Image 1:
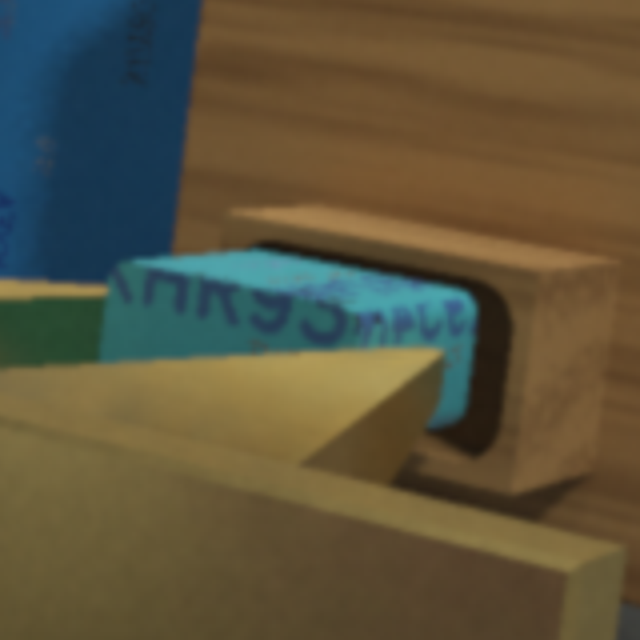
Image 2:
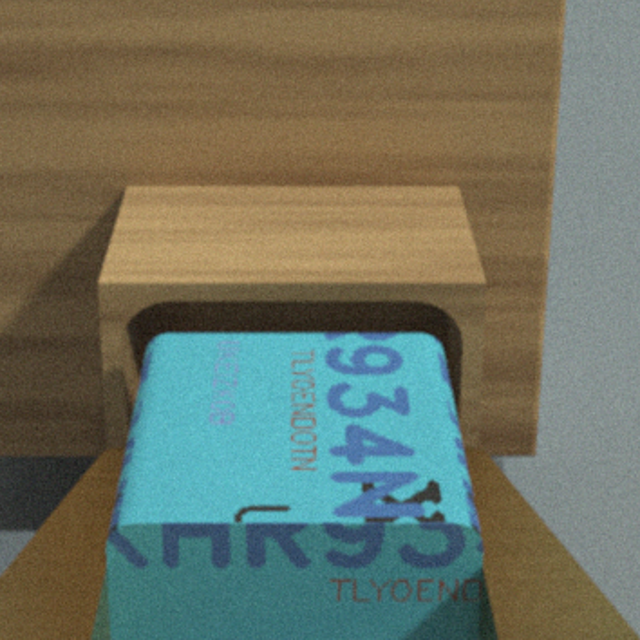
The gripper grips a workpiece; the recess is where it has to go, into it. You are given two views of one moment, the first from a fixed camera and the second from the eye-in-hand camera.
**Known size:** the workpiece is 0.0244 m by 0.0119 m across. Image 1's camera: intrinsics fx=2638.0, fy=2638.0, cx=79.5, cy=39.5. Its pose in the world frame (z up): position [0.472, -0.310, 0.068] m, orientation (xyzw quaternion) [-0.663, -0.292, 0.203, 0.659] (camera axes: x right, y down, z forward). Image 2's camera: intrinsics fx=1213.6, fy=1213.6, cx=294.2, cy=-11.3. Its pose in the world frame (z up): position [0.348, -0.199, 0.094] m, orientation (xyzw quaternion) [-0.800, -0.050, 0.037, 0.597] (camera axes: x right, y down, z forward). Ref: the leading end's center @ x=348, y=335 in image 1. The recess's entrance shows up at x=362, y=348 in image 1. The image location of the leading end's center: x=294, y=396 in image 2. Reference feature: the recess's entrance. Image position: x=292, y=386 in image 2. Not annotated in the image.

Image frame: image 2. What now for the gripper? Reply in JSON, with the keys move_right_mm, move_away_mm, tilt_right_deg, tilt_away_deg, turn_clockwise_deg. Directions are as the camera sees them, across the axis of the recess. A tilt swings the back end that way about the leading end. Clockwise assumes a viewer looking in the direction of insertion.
{"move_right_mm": -0.2, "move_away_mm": 1.5, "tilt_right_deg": 0, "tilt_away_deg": 0, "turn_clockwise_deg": 0}
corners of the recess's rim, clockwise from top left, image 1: x=237, y=232, x=519, y=286, x=495, y=471, x=216, y=405
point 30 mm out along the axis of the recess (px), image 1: x=190, y=374
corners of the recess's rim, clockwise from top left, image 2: x=119, y=301, x=464, y=301, x=457, y=467, x=127, y=467
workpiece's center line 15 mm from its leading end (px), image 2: x=294, y=524
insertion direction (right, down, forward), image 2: [0.00, -0.28, 0.96]
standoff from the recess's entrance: 3.5 mm
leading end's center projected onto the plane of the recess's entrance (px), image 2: x=294, y=371
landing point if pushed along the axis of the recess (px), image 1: x=366, y=332
